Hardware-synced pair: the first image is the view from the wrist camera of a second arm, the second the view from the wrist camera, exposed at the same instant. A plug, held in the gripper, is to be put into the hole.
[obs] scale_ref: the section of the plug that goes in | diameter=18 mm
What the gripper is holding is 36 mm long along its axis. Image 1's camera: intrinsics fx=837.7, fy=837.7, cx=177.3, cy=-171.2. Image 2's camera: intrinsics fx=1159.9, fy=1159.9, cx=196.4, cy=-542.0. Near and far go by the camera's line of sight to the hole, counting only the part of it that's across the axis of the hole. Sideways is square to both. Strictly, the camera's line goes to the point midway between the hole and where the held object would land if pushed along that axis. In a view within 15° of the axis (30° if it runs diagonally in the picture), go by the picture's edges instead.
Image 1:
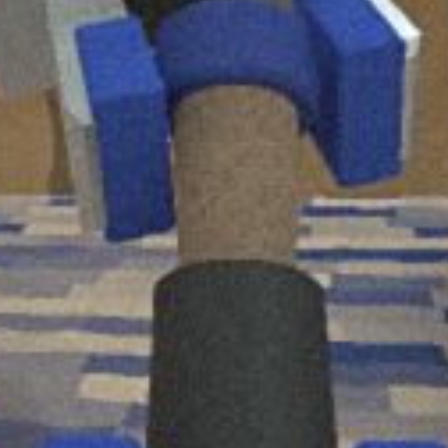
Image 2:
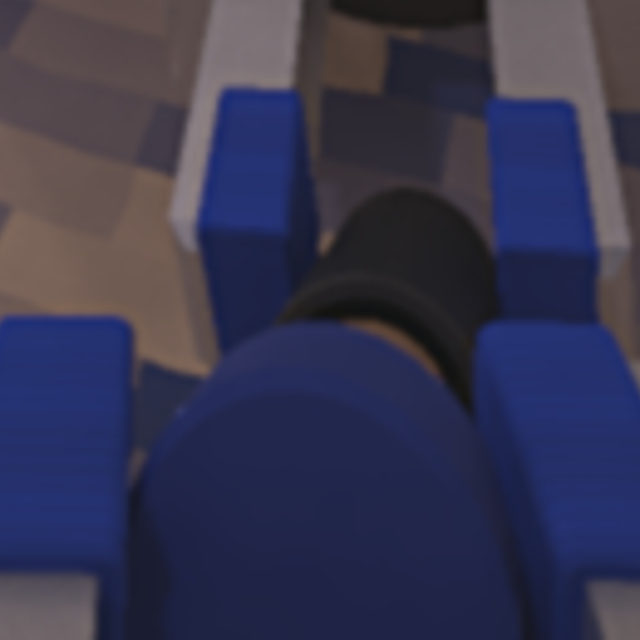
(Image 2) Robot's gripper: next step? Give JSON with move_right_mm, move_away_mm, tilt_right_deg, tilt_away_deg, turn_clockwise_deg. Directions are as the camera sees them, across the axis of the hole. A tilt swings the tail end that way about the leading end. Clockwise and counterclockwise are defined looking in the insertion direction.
{"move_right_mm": 0.0, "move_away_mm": 0.0, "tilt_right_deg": 0, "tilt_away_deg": 0, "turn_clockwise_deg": 0}
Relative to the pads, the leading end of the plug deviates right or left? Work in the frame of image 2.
Right
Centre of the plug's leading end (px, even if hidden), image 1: [238, 281]
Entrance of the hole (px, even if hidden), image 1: [238, 290]
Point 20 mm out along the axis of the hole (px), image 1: [235, 140]
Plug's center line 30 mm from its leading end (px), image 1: [234, 72]
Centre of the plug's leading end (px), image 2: [369, 425]
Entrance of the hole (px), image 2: [371, 422]
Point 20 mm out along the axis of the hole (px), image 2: [341, 516]
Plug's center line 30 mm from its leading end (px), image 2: [318, 586]
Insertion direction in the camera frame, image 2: [0.24, 0.40, 0.89]
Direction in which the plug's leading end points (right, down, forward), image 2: [0.24, 0.40, 0.89]
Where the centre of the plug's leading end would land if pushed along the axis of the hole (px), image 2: [371, 421]
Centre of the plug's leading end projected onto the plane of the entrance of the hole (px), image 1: [238, 289]
